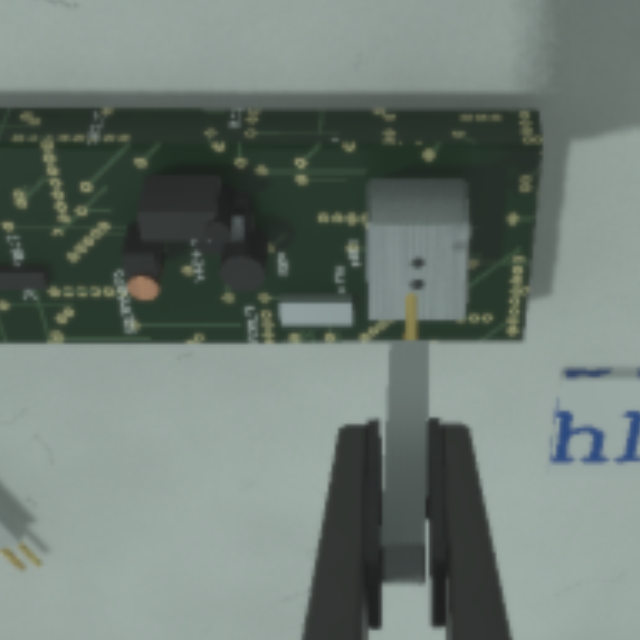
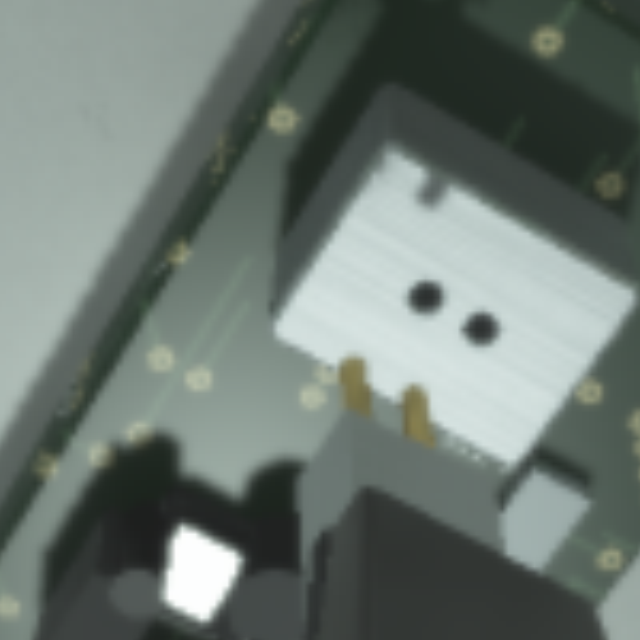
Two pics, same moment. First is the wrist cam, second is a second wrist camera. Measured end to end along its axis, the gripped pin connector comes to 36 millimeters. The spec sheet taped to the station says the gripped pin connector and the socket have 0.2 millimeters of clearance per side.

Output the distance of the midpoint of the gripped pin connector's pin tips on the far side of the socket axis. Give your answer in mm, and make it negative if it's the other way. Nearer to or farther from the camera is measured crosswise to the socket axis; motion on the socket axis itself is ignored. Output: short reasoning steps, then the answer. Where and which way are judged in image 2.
Image 2: leading end at (383, 382), socket at (454, 314)
Image 1: leading end at (411, 307), socket at (417, 275)
Let g be the gap along the axis, d the offset away from image 2's camera, and s the offset to the right in image 2
s ≈ -3.7 mm
In image 2 it looks 3.1 mm out along the axis: 0.42 g + 0.91 d + 0.03 s = 3.1
In image 1 it looks 3.9 mm out along the axis: 0.64 g + 0.4 d + 0.65 s = 3.9
Solving: g = 10.7 mm, d = -1.4 mm
So: -1.4
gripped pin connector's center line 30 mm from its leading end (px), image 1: (404, 518)
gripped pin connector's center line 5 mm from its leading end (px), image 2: (390, 436)
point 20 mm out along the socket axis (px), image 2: (464, 495)
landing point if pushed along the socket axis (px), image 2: (384, 293)
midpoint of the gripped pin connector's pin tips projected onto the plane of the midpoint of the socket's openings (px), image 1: (410, 251)
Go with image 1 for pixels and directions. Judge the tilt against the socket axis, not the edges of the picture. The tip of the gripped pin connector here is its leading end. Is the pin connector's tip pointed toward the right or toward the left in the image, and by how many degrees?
Toward the right, 2°
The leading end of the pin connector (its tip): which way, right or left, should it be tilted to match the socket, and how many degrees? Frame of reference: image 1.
Left, 2°
